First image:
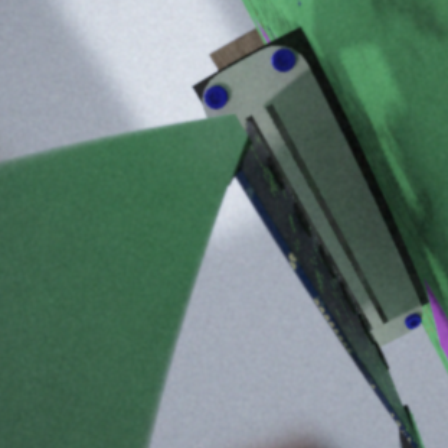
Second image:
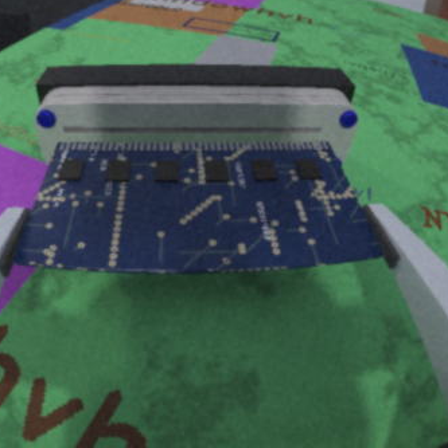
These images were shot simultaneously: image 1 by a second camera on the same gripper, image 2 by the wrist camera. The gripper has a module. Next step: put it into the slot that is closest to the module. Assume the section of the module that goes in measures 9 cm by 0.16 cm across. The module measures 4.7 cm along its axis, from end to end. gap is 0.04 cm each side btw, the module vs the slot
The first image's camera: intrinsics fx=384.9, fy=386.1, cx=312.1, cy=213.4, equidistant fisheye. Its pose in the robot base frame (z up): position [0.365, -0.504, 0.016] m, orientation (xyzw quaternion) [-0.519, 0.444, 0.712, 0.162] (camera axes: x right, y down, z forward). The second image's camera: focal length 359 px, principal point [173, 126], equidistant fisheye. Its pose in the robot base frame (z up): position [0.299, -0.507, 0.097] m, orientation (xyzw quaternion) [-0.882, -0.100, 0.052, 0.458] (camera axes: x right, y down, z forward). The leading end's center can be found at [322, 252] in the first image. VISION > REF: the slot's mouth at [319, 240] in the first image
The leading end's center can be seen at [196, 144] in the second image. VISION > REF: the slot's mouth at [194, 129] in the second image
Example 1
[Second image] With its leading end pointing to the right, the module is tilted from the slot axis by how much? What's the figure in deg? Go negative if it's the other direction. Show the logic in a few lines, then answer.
Leading end at [196, 144]
30 mm back along its center line: [201, 216]
If it were straight, that would be at [201, 216]
The difference has a component of 0.1 px to the right
At about 3.92 px/mm, that's 0.1 / 3.92 = 0.0 mm
Its rear end leans asin(0.0 / 30) = 0° that way
Answer: 0
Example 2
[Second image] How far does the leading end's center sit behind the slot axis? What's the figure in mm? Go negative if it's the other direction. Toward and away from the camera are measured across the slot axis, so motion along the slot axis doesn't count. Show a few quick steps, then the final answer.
The second image: leading end at [196, 144], slot at [194, 129]
The first image: leading end at [322, 252], slot at [319, 240]
Let g be the gap along the axis, d the offset away from the second image's camera, and s the offset to the right in the second image
s ≈ 0.0 mm
In the second image it looks 4.6 mm out along the axis: 0.59 g + 0.81 d = 4.6
In the first image it looks -0.1 mm across the axis (right is positive): 0.96 d - 0.28 s = -0.1
Solving: g = 7.9 mm, d = -0.1 mm
Answer: -0.1
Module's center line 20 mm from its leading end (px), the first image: [334, 289]
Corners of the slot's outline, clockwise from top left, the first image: [247, 123], [254, 119], [372, 326], [366, 329]
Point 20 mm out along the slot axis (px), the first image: [329, 272]
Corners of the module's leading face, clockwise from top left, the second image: [64, 141], [322, 141], [321, 145], [65, 145]
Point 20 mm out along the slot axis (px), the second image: [198, 169]
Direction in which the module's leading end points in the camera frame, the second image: [0.00, -0.57, 0.82]
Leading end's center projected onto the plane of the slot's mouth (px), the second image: [194, 129]
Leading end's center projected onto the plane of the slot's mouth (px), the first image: [318, 240]
